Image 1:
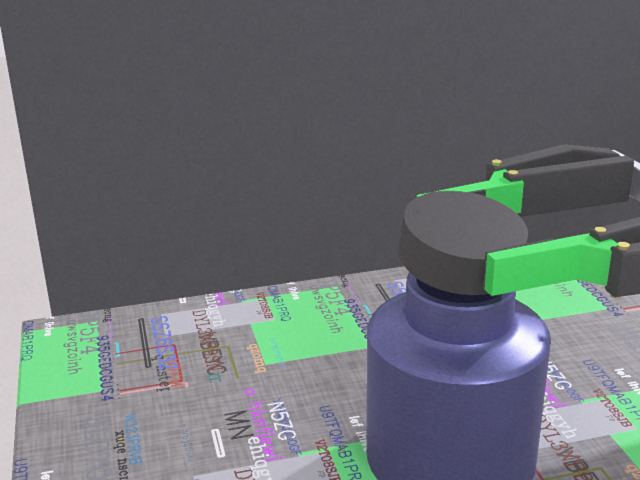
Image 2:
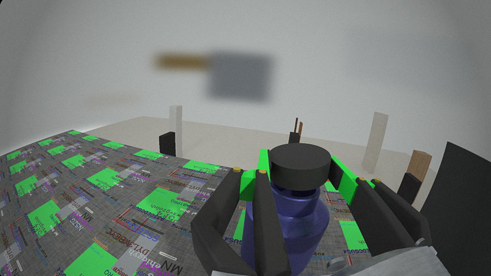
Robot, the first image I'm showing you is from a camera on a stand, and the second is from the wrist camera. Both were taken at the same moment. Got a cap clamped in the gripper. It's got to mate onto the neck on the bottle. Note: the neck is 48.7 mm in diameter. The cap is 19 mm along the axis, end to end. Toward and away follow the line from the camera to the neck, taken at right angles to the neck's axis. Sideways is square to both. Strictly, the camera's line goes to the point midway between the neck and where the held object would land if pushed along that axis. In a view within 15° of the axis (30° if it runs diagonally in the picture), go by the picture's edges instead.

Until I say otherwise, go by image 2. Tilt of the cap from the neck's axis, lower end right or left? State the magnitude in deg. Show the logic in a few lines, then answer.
Lower end at (298, 173)
10 mm back along its center line: (299, 163)
If it were straight, that would be at (300, 163)
The difference has a component of 1.6 px left
At about 1.14 px/mm, that's 1.6 / 1.14 = 1.4 mm
Its top leans asin(1.4 / 10) = 8° that way, so its lower end points right
=> 8° right
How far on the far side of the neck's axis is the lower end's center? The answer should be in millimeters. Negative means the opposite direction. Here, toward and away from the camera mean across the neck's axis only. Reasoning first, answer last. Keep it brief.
Image 2: lower end at (298, 173), neck at (295, 184)
Image 1: lower end at (458, 258), neck at (461, 280)
Let g be the gap along the axis, d the offset away from image 2's camera, and s the offset to the right in image 2
s ≈ 0.7 mm
In image 2 it looks 10.4 mm out along the axis: 0.88 g + 0.48 d = 10.4
In image 1 it looks -1.9 mm across the axis (right is positive): -0.97 d - 0.24 s = -1.9
Solving: g = 10.8 mm, d = 1.8 mm
=> 1.8
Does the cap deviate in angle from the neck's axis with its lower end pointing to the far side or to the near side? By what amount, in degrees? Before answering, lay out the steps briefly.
If it were straight, the cap would be seen about 65° from end-on
It's seen about 60° from end-on
Its top leans 65 - 60 = 5° to the near side, so its lower end points to the far side
=> 5° to the far side
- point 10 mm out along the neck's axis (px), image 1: (462, 260)
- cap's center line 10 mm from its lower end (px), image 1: (462, 239)
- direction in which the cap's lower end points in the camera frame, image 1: [-0.09, 0.82, 0.56]
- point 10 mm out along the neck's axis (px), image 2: (297, 174)
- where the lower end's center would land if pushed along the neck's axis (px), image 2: (296, 183)
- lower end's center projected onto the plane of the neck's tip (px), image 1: (456, 279)
